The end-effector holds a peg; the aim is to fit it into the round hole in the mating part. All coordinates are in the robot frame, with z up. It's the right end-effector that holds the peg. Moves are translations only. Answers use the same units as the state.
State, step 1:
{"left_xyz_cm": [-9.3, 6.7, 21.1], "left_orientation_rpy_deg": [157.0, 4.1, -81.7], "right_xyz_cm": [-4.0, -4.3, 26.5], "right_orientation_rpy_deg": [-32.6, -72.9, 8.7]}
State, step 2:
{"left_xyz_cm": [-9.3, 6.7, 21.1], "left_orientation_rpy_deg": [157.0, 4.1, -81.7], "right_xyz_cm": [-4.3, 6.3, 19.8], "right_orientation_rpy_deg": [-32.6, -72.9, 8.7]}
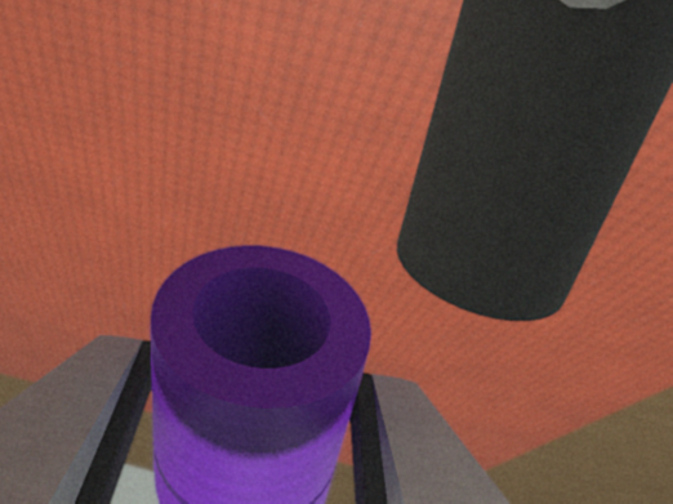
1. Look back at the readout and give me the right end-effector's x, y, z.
[-4.3, 6.3, 19.8]
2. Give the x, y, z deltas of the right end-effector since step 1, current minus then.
[-0.3, 10.6, -6.7]
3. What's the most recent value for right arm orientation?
[-32.6, -72.9, 8.7]
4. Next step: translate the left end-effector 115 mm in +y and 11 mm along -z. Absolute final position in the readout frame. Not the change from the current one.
[-9.3, 18.2, 20.0]
